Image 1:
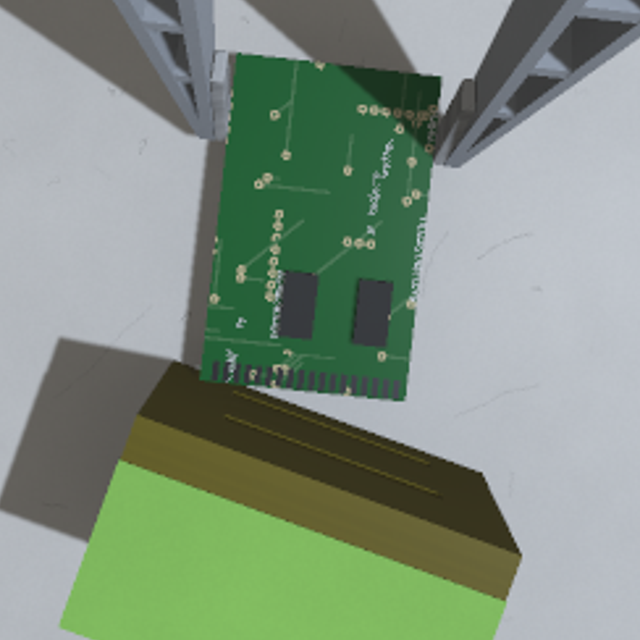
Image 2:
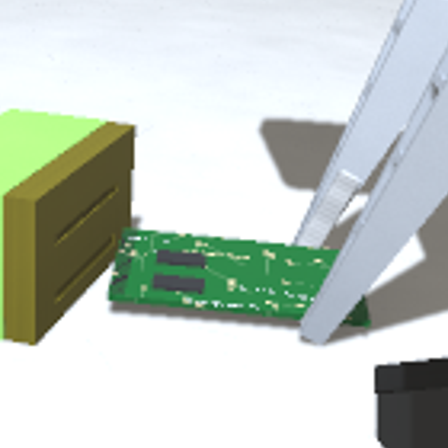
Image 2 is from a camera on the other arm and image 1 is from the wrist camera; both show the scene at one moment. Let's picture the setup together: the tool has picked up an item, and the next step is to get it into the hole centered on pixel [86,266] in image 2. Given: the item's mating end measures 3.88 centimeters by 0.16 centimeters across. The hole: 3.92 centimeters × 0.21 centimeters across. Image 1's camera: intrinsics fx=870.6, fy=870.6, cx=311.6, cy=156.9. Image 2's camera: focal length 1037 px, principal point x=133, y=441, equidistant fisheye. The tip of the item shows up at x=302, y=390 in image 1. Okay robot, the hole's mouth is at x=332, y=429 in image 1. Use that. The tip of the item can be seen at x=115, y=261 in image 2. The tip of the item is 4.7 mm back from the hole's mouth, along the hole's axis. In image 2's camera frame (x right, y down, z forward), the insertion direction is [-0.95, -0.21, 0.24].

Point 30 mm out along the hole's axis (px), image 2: x=206, y=287
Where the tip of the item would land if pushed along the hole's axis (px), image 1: x=294, y=413
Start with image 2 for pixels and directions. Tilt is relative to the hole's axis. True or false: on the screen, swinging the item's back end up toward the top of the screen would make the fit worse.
True
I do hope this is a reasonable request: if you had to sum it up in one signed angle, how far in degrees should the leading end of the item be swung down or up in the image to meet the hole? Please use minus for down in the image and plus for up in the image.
+5°
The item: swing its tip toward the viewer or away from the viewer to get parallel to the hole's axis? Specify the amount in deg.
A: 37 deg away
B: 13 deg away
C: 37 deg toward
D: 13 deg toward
B
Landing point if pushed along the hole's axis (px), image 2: x=97, y=258
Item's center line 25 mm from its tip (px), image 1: x=317, y=258
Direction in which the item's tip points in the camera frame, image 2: [-0.99, -0.10, 0.04]
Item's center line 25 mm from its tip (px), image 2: x=216, y=271
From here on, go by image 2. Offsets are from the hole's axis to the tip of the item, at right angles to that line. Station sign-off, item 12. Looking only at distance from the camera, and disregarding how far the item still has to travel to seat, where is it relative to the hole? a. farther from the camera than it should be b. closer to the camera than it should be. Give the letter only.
a
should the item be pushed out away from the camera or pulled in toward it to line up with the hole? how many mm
pulled in toward the camera, 7.3 mm
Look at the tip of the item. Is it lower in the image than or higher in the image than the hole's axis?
Higher
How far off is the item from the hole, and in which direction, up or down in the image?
2.2 mm up
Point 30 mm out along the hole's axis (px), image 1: x=387, y=279
